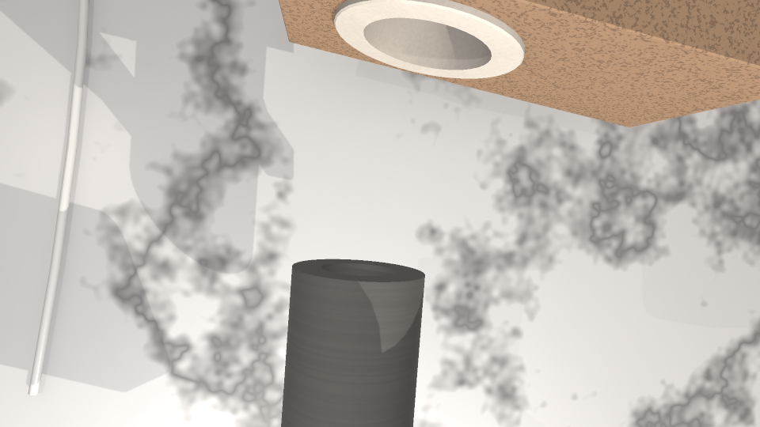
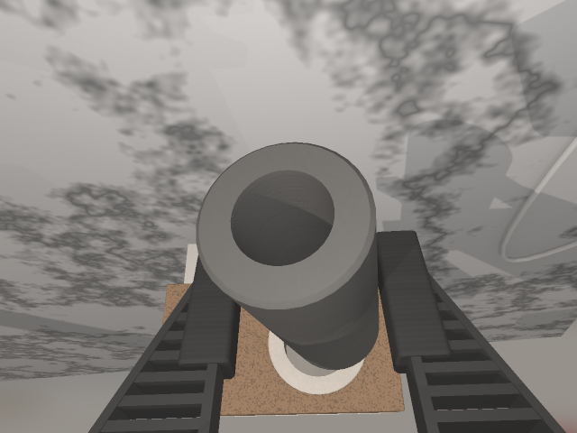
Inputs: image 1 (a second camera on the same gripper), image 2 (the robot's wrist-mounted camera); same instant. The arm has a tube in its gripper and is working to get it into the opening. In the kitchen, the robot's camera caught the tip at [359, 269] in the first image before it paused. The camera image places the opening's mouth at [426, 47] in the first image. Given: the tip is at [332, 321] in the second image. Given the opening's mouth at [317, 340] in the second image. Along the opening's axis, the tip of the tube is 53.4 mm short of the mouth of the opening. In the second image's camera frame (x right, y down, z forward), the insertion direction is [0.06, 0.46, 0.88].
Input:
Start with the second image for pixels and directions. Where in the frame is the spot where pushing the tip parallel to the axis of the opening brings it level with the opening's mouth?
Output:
[328, 348]
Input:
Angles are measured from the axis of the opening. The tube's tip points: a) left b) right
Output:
b
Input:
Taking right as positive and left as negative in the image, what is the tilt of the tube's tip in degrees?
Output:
8°
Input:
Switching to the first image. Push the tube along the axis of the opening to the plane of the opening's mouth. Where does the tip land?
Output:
[409, 36]
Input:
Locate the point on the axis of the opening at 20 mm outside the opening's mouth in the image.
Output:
[408, 131]
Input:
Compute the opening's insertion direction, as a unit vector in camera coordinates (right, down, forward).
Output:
[0.21, -0.98, -0.02]
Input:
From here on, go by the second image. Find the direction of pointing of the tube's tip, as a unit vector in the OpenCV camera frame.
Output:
[0.19, 0.45, 0.87]
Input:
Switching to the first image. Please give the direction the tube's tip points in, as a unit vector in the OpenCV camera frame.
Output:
[0.08, -1.00, -0.04]
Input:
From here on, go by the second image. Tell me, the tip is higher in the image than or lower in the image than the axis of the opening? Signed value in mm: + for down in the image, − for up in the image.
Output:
+3.4
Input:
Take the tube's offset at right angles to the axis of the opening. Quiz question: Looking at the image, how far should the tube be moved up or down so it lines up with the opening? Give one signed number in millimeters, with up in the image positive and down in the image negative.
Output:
+3.4 mm
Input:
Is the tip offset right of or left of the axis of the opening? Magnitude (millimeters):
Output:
4.9 mm right
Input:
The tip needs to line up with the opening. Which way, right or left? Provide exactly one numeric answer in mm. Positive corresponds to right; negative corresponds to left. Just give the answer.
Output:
-4.9
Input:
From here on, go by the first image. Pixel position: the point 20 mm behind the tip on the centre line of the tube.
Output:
[352, 356]
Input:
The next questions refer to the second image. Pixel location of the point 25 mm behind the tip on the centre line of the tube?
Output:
[323, 302]
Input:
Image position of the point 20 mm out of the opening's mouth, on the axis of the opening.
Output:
[317, 331]
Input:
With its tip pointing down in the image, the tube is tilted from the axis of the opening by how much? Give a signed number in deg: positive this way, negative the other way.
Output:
0
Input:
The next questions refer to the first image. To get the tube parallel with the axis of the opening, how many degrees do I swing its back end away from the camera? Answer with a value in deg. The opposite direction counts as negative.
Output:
-1
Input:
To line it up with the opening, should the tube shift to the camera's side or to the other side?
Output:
the other side
